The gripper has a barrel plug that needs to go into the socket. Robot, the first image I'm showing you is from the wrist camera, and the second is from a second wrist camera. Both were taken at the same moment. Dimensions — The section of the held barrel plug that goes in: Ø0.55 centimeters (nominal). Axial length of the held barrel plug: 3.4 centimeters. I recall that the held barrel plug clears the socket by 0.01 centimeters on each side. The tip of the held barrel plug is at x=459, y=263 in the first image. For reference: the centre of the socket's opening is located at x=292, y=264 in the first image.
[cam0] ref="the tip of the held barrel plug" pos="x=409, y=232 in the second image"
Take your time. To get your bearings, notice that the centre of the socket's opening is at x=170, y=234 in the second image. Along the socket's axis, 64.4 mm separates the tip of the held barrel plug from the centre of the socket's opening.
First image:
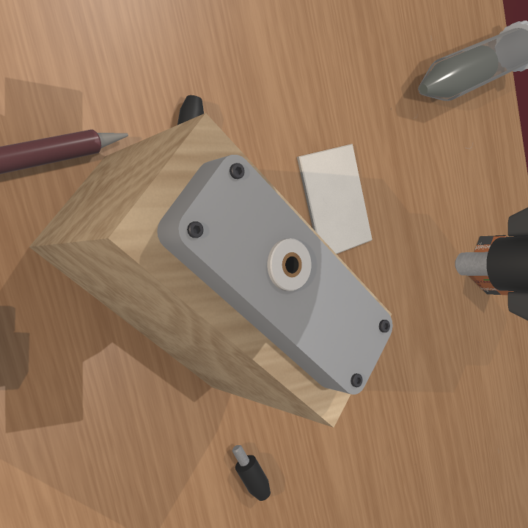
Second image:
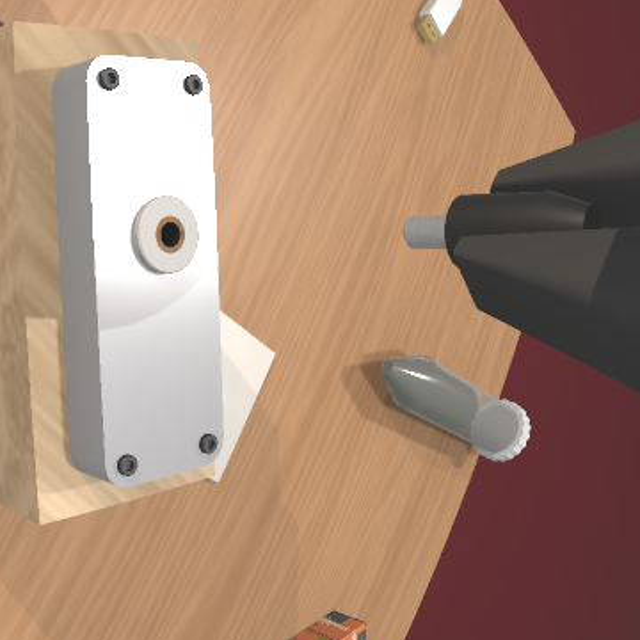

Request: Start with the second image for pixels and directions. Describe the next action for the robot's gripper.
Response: It's lined up and straight, so guide it straight in.
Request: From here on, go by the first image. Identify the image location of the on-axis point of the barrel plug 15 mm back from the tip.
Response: x=518, y=263
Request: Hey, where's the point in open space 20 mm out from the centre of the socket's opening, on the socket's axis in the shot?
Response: x=333, y=264
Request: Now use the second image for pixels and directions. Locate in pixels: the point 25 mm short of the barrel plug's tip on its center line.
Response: x=540, y=231
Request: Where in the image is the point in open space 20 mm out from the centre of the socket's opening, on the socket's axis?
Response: x=231, y=234
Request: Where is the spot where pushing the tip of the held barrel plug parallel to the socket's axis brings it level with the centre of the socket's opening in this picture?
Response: x=170, y=234
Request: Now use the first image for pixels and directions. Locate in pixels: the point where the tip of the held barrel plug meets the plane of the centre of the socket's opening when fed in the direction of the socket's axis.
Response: x=292, y=264
